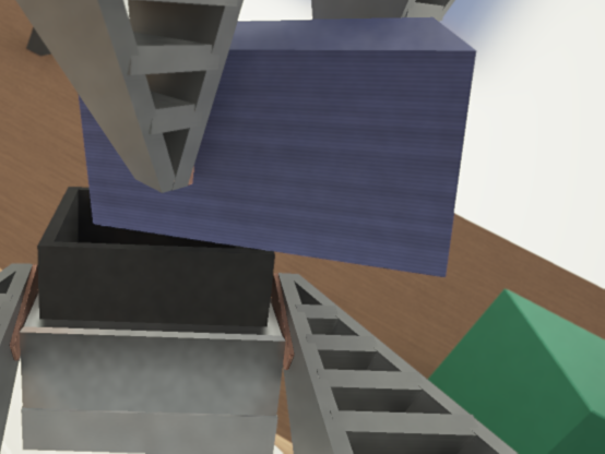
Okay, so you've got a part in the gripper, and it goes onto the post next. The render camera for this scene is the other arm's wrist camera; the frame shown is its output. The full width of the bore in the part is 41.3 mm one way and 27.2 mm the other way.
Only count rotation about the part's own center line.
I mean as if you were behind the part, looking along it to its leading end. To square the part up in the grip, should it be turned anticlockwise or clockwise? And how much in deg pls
Clockwise, 27 deg

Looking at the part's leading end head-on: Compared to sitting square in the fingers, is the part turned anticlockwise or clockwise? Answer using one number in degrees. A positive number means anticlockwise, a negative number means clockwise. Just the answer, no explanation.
-27

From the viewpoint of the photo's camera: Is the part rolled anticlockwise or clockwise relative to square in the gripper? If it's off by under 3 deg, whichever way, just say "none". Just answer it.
Anticlockwise
